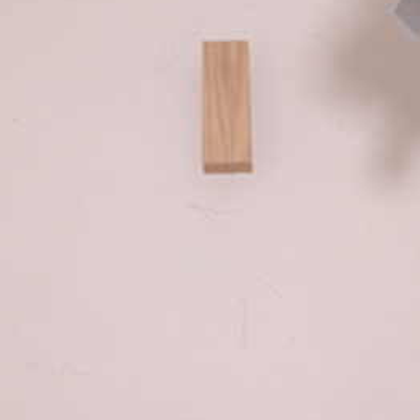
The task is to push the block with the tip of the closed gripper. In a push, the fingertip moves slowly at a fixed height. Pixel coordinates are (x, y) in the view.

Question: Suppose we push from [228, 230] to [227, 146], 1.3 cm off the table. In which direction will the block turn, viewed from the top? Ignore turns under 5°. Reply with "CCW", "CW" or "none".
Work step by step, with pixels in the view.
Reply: In the view, it goes mostly up.
The center of mass is at [226, 105].
The push's line passes through the center of mass.
Pushing up, through the center of mass, slides it with almost no turn.
Answer: none
